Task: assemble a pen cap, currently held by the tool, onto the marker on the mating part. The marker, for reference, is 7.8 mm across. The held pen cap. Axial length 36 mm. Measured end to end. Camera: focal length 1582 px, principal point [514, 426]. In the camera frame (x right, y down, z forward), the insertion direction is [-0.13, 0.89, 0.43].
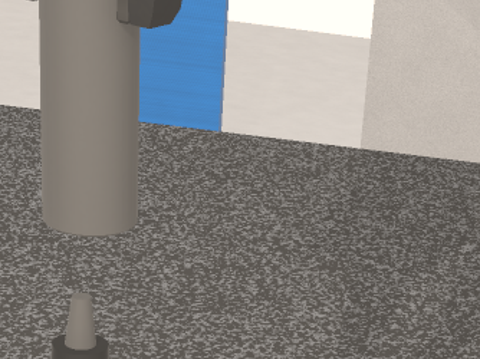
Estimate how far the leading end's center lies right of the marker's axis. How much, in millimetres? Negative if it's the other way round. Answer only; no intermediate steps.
0.9

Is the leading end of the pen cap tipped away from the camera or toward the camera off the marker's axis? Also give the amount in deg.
Away, 2°

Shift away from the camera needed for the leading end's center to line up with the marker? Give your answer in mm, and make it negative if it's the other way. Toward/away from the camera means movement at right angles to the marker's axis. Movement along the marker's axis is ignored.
6.2

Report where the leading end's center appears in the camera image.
[90, 220]

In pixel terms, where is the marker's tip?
[81, 296]

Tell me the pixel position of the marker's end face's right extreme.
[90, 296]

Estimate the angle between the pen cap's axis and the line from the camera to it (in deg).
69°

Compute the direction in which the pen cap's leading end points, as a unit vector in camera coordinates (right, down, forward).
[-0.12, 0.88, 0.46]

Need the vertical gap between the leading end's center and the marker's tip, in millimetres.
12.2 mm

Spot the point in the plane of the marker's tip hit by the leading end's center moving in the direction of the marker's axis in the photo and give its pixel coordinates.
[88, 315]
